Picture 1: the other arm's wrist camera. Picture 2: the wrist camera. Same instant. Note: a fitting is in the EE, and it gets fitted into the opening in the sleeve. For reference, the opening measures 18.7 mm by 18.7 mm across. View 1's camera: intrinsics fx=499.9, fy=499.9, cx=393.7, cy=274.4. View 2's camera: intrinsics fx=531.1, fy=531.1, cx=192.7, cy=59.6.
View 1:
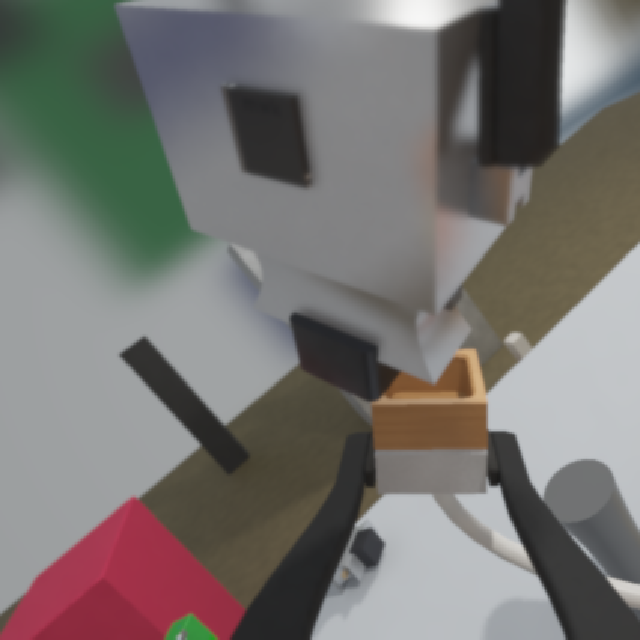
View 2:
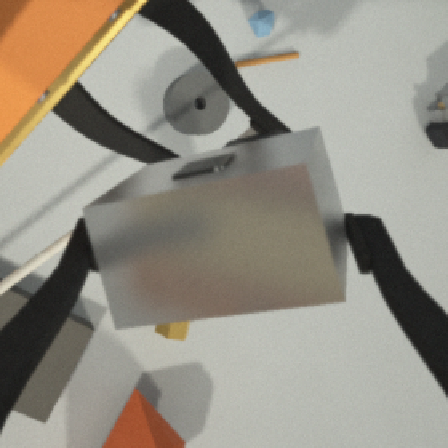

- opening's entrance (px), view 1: (428,374)
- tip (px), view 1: (362,356)
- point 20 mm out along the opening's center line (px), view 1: (425,292)
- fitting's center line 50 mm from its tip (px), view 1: (331,106)
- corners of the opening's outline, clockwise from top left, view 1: (389,356), (466,354), (473,395), (384,397)
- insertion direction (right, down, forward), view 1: [0.05, 0.95, 0.31]
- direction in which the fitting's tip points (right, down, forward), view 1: [0.05, 0.80, 0.60]
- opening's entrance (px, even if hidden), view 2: (259,196)
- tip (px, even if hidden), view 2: (263,164)
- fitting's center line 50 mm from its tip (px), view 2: (222,225)
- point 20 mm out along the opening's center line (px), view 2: (264,232)
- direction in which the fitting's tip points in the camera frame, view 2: [0.30, -0.07, 0.95]
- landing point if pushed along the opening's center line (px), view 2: (260,147)
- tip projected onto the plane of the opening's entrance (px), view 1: (366,405)
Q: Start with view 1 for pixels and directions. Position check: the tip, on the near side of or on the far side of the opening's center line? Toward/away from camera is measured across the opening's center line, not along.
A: near side
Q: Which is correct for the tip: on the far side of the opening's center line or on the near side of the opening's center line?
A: near side
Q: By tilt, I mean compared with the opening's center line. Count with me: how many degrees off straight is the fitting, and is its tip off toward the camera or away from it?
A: 19 degrees, away from the camera.
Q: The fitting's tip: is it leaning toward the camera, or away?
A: away
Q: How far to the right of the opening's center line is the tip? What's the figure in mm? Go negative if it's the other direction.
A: -13.8
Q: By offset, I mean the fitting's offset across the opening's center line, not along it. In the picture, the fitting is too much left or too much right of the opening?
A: Too much left
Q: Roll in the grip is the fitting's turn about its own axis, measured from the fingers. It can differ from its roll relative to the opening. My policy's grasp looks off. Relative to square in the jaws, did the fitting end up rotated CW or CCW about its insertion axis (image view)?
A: CCW
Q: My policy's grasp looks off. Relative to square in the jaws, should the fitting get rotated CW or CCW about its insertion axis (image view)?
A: CW
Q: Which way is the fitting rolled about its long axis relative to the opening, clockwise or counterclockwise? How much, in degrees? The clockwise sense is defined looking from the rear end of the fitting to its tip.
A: clockwise, 29 deg
